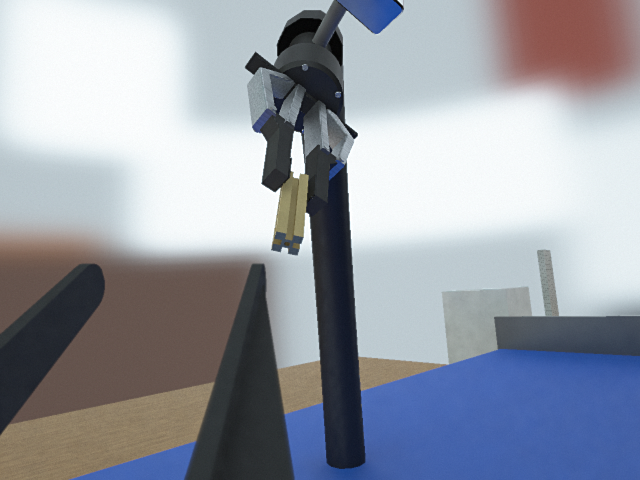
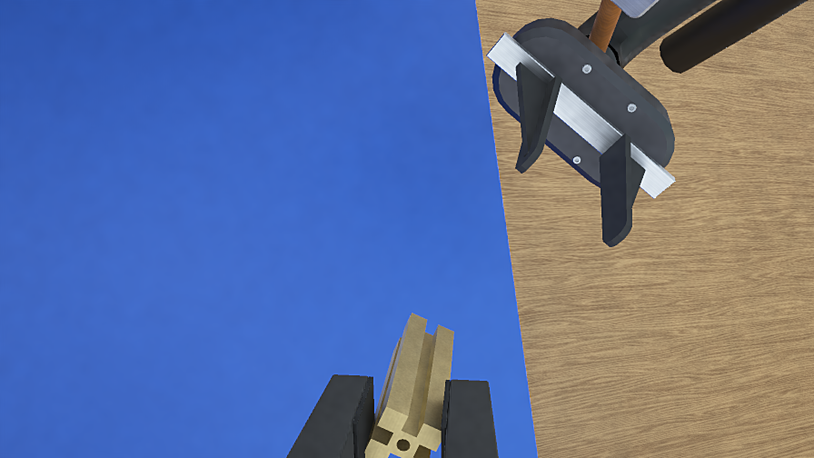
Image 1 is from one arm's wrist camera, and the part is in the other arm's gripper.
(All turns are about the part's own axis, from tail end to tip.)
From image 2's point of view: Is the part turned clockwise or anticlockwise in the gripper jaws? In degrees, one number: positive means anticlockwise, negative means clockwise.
-24
